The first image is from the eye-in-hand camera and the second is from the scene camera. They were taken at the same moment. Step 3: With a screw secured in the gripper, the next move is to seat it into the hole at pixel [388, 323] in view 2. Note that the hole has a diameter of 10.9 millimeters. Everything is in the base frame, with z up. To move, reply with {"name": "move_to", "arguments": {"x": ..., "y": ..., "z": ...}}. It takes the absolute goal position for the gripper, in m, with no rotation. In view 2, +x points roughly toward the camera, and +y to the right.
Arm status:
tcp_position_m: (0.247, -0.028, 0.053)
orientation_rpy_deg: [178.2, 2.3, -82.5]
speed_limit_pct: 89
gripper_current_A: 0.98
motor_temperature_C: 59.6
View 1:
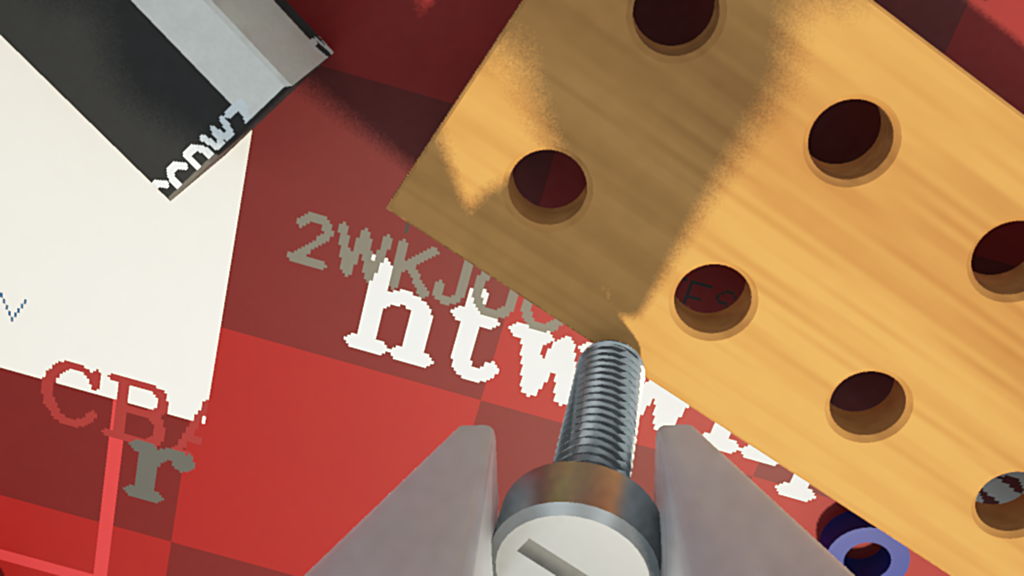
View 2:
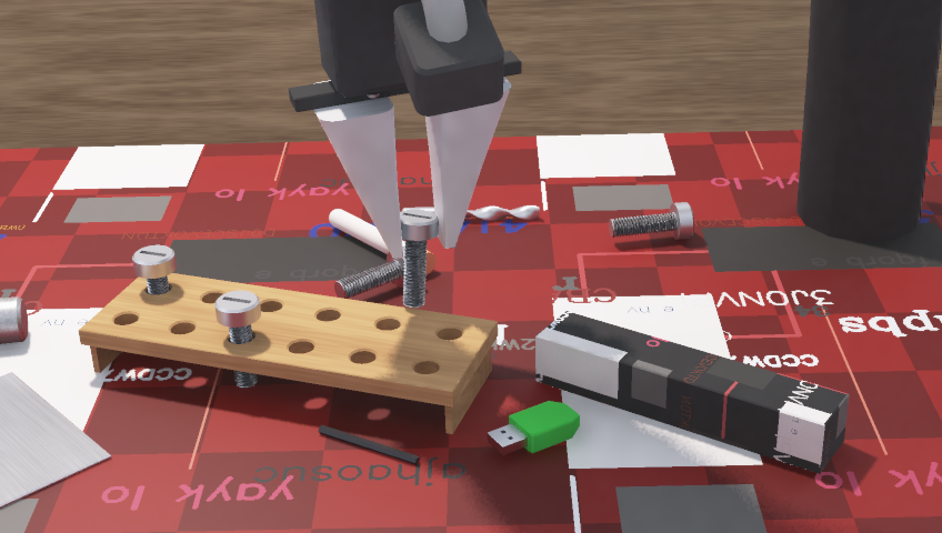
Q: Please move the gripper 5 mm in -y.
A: {"name": "move_to", "arguments": {"x": 0.247, "y": -0.033, "z": 0.053}}
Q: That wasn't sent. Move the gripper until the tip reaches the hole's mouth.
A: {"name": "move_to", "arguments": {"x": 0.259, "y": -0.041, "z": 0.051}}
